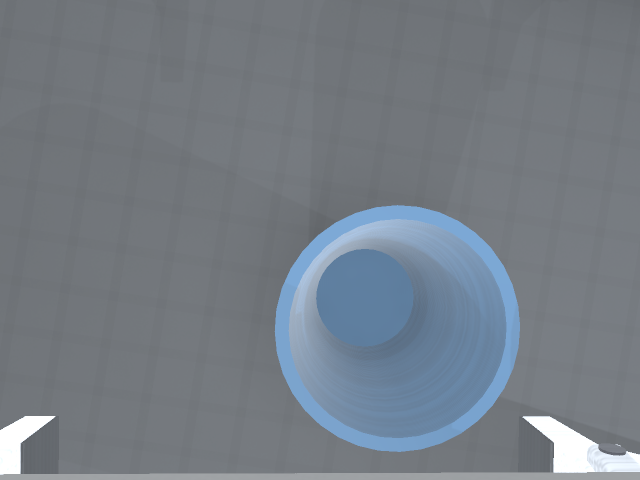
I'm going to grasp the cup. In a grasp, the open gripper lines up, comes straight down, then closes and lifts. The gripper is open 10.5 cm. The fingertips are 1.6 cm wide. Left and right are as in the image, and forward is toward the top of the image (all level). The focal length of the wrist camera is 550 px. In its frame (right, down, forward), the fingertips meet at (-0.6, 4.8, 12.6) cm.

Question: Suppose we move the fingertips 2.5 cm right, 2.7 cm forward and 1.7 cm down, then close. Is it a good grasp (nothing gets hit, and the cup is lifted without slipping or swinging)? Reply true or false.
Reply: true

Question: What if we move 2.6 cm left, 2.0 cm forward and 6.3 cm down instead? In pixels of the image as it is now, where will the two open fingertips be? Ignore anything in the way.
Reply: (60, 320) and (370, 322)

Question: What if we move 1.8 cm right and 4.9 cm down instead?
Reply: (182, 388) and (510, 389)

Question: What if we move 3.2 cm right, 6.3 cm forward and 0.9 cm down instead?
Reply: (206, 173) and (629, 182)

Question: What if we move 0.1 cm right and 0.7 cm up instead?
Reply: (48, 463) and (533, 461)
